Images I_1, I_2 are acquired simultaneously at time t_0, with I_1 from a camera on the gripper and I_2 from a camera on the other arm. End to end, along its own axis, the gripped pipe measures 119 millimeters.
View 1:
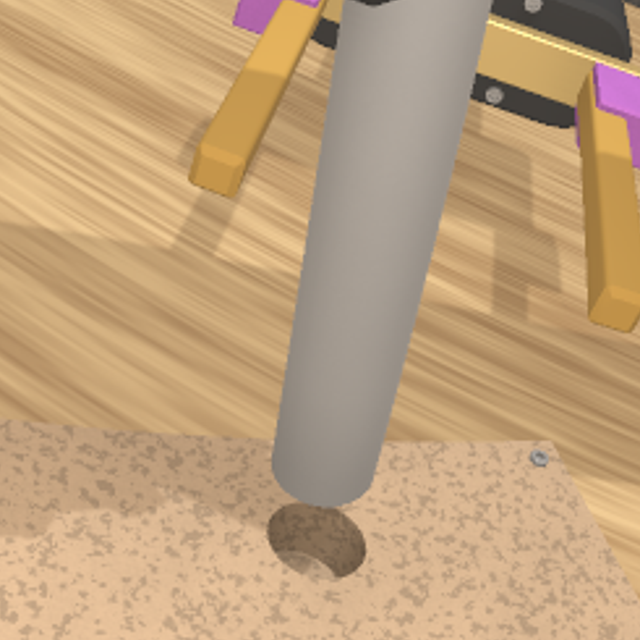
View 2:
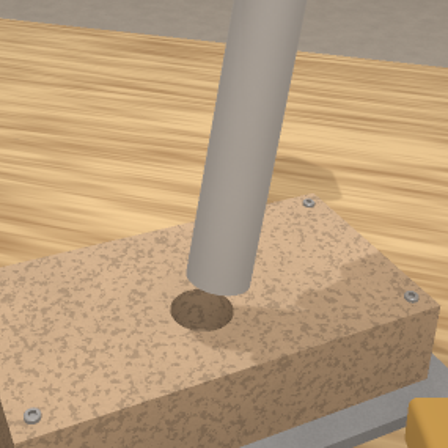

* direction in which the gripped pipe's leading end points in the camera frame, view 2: [-0.15, 0.96, 0.25]
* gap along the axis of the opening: 13.4 mm
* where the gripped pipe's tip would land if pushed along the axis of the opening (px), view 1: [300, 516]
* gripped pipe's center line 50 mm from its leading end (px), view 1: [371, 235]
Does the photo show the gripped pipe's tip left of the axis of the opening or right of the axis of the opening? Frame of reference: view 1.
left
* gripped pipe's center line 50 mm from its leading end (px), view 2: [252, 93]
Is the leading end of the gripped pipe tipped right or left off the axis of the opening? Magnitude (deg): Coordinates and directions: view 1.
right, 6.7°
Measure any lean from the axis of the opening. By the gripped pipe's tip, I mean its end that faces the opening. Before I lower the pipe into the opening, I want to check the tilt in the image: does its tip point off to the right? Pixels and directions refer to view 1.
Yes
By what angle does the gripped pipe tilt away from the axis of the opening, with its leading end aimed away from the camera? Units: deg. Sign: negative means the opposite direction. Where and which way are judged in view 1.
8.9
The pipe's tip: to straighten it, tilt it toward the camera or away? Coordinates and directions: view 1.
Toward, by 8.9°.
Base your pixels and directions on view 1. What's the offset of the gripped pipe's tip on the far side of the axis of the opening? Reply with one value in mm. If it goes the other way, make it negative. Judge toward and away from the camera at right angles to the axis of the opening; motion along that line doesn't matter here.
3.4
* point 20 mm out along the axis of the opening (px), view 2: [204, 247]
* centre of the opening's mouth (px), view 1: [317, 539]
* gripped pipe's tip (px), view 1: [323, 465]
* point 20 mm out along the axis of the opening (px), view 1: [353, 462]
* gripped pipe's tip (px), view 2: [218, 278]
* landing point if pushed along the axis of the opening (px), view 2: [216, 319]
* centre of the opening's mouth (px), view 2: [201, 309]
